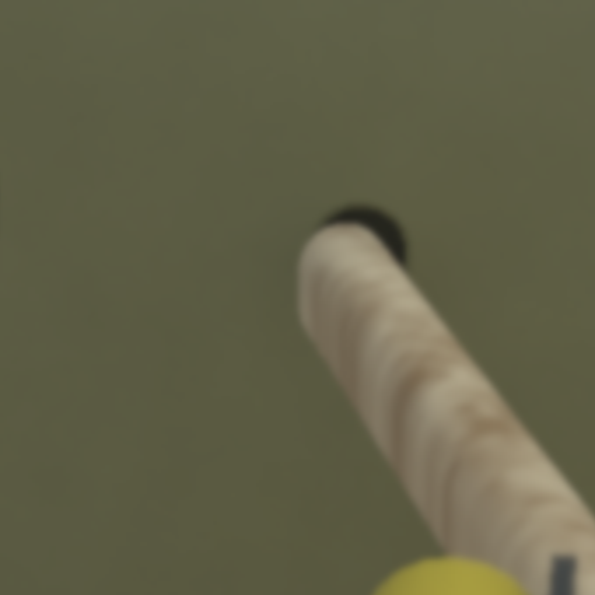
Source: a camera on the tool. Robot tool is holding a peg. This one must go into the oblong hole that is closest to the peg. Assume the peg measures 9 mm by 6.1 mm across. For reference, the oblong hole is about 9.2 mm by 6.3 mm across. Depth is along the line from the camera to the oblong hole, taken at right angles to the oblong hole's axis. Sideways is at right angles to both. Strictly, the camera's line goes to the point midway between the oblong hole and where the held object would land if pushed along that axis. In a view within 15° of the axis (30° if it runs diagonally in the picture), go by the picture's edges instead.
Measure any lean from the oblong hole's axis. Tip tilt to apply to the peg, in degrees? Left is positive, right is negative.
-20.4°

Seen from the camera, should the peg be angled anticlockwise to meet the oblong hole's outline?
No

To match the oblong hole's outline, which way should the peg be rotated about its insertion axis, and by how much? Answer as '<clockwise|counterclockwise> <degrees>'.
clockwise 5.4

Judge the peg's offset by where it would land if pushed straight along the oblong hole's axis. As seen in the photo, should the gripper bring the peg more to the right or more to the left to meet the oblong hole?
It should bring it more to the right.

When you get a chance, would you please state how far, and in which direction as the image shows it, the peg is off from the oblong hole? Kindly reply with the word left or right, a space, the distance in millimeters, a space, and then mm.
left 0.9 mm
